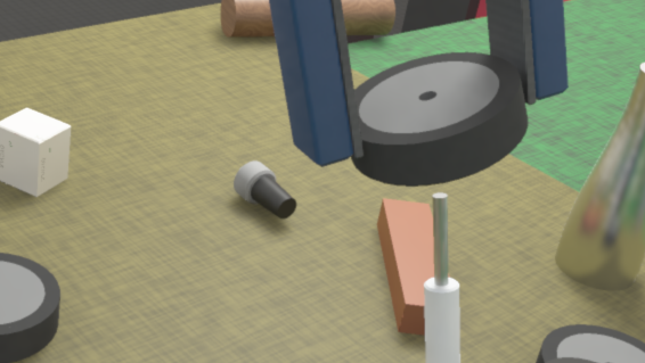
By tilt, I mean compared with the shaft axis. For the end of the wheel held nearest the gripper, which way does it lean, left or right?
left
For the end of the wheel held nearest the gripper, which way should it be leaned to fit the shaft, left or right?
right
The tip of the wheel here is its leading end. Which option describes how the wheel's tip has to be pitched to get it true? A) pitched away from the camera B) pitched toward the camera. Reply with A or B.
B
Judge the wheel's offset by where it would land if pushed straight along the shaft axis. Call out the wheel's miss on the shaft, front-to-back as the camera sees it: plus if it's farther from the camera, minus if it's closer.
-3 mm
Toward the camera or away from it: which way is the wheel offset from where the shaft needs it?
Toward
